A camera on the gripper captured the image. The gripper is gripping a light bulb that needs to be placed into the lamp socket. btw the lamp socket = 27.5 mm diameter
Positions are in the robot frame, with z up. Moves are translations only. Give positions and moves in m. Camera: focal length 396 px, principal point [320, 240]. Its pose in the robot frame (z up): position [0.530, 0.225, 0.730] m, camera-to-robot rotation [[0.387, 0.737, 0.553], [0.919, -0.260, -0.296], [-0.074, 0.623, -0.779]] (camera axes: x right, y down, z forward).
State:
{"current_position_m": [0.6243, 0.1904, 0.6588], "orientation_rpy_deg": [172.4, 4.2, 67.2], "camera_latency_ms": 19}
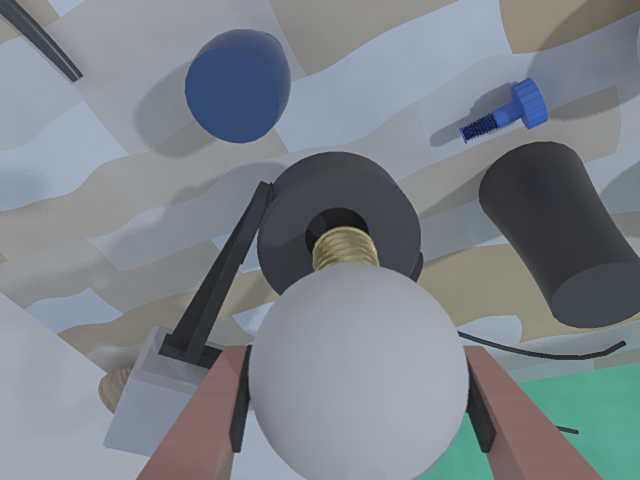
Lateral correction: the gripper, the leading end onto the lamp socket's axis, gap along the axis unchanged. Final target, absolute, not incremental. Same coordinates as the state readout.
[0.6214, 0.1894, 0.6586]
